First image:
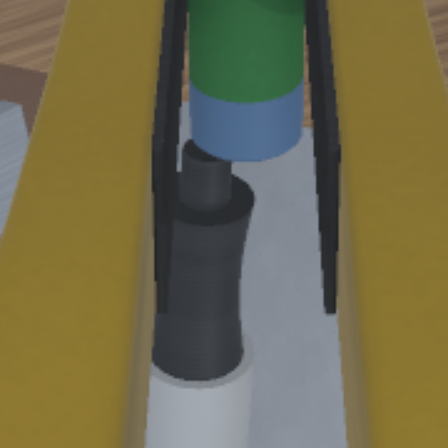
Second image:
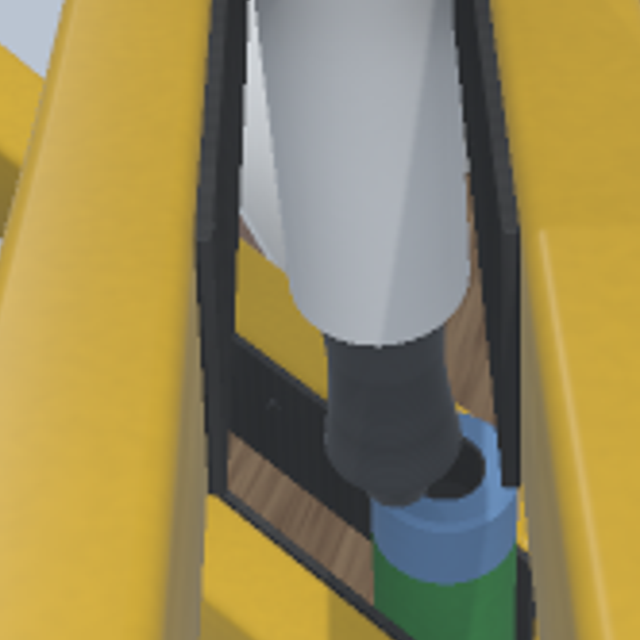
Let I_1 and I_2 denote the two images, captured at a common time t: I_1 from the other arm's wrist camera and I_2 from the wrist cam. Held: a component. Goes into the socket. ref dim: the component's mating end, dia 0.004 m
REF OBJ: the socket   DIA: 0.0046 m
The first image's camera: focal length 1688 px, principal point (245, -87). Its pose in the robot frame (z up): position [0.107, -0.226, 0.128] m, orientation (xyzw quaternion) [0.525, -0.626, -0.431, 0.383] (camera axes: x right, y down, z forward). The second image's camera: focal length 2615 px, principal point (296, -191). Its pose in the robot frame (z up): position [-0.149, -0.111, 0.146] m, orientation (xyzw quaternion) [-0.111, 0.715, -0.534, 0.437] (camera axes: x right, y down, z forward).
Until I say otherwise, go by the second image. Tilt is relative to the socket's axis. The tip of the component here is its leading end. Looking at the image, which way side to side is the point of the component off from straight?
Right
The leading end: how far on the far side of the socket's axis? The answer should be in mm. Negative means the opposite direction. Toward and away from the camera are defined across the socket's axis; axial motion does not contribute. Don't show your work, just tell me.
-2
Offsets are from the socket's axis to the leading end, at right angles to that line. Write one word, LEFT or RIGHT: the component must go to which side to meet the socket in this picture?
RIGHT
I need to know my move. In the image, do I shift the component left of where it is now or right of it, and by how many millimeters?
Right of it, 3 mm
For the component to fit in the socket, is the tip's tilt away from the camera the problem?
Yes
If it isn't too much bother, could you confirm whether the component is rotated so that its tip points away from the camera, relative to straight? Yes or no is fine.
Yes
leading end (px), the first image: (207, 148)
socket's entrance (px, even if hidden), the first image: (246, 134)
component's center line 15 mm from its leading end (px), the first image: (198, 301)
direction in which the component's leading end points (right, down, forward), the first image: [0.06, -0.91, -0.42]
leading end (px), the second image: (396, 480)
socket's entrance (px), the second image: (444, 466)
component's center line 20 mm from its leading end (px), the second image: (378, 271)
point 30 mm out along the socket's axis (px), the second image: (445, 119)
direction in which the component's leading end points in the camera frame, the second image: [0.07, 0.75, 0.66]
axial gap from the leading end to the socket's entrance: 1 mm
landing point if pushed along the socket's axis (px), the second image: (397, 487)
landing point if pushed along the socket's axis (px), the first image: (207, 141)
